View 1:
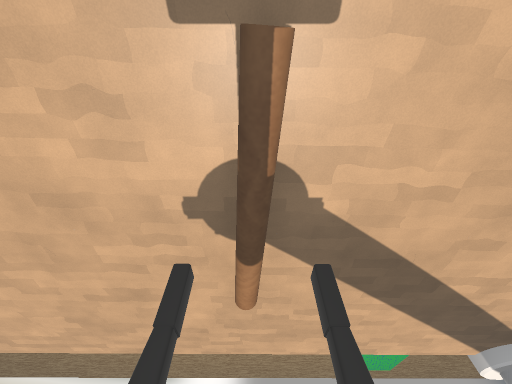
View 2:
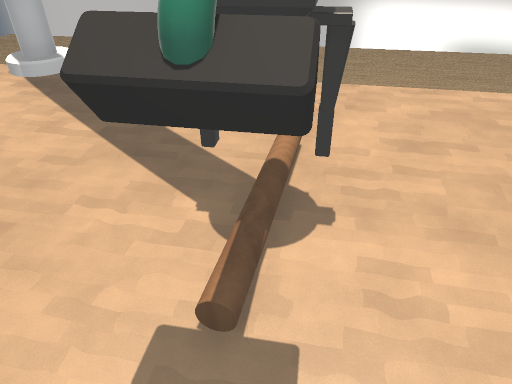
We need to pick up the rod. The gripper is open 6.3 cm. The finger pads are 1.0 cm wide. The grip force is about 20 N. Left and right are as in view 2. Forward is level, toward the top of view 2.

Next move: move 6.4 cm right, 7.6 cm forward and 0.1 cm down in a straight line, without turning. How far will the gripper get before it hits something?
All the way
